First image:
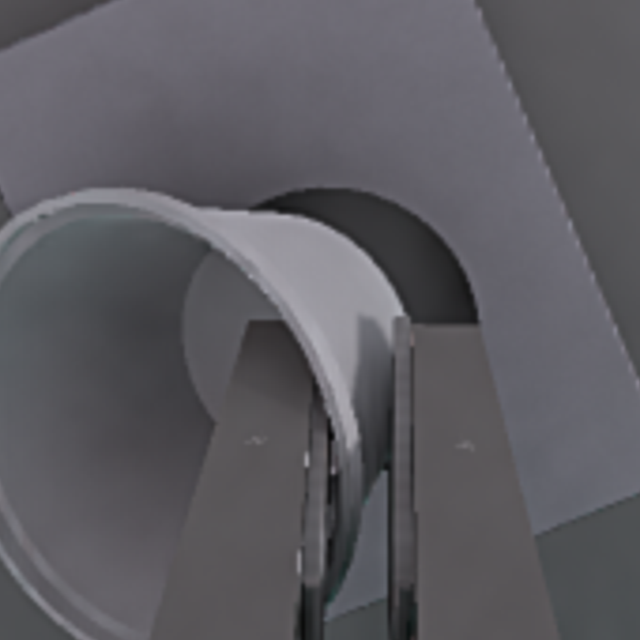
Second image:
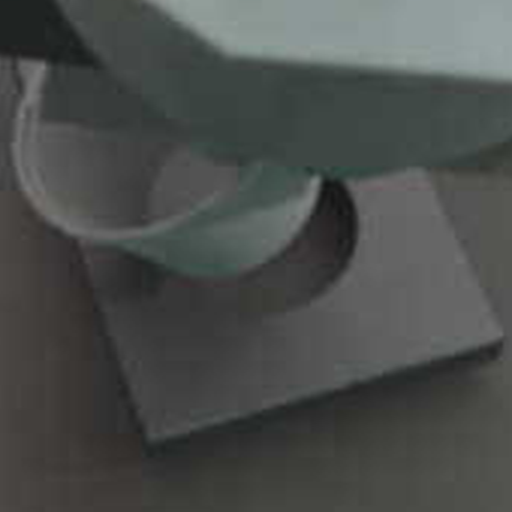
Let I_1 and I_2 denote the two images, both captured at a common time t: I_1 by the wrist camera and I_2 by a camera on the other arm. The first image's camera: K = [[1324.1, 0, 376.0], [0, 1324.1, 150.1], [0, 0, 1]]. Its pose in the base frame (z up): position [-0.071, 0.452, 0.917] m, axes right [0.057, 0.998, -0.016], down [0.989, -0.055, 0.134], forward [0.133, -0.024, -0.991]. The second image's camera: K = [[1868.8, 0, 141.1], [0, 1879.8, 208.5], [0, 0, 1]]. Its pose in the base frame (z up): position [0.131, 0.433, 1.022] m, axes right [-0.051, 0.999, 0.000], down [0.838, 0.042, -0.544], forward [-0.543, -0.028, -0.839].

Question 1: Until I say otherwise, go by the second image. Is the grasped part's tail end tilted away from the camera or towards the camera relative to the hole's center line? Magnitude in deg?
towards, 3°

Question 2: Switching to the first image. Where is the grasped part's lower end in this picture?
(292, 349)

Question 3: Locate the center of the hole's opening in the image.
(328, 336)

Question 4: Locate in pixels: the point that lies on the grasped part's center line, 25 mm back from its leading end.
(148, 430)

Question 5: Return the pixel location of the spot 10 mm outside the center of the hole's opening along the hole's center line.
(324, 361)

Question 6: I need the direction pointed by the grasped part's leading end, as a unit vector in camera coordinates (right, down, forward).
[0.48, -0.17, 0.86]

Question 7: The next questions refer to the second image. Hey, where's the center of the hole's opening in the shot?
(251, 221)

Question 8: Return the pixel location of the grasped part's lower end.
(231, 191)

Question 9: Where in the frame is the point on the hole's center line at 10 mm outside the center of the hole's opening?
(254, 186)

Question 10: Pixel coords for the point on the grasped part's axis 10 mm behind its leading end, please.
(203, 159)

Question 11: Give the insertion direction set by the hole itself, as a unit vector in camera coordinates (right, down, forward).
[0.00, 0.54, 0.84]

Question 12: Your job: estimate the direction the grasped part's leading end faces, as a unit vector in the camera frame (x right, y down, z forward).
[0.46, 0.48, 0.74]

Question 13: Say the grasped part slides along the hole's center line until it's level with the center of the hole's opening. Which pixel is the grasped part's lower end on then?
(229, 216)

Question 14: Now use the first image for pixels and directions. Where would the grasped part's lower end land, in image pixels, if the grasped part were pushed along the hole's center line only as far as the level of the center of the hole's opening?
(297, 331)
